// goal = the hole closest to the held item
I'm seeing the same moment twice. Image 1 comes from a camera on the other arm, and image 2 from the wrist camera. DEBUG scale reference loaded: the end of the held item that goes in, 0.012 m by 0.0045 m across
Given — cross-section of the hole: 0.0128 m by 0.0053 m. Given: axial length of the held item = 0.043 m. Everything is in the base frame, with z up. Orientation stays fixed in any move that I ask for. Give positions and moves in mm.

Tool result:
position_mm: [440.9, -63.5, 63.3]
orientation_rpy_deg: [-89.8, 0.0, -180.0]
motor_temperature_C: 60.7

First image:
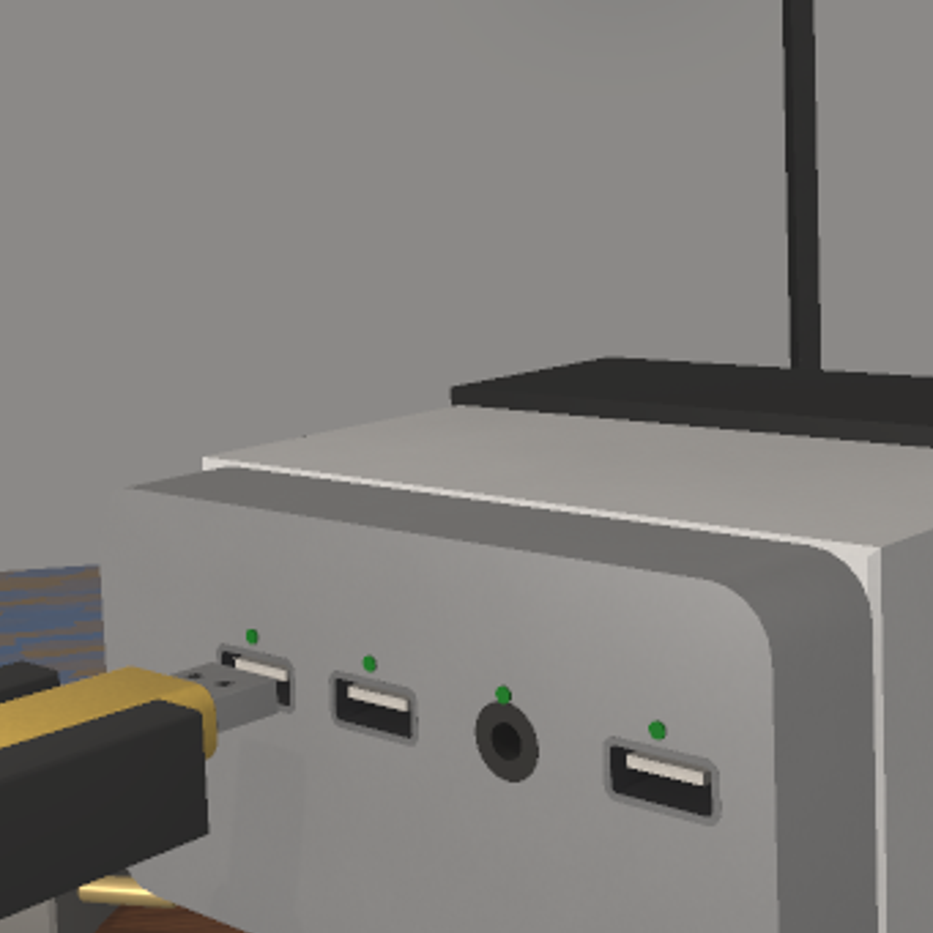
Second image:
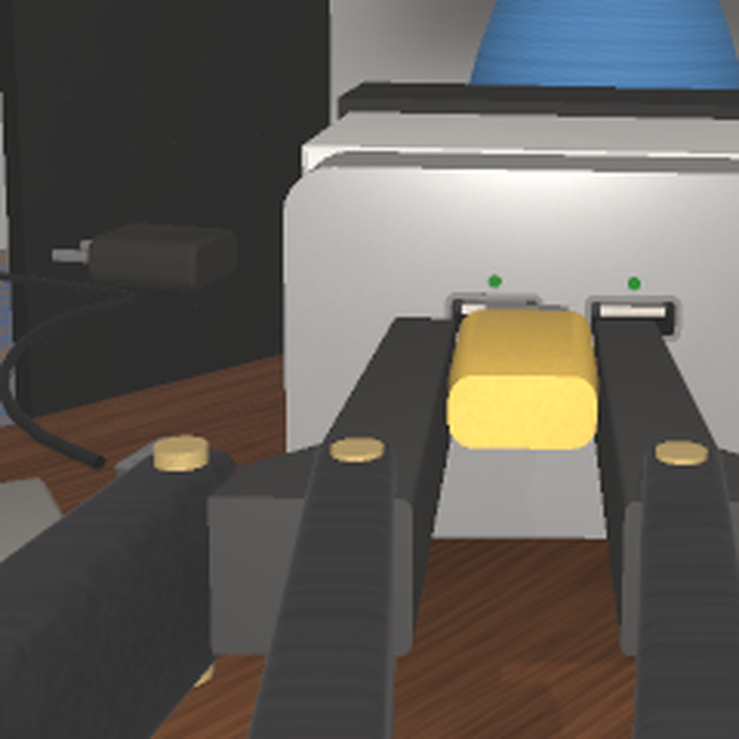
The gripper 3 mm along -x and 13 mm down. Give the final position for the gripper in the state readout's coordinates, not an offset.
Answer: [437.9, -63.5, 50.3]
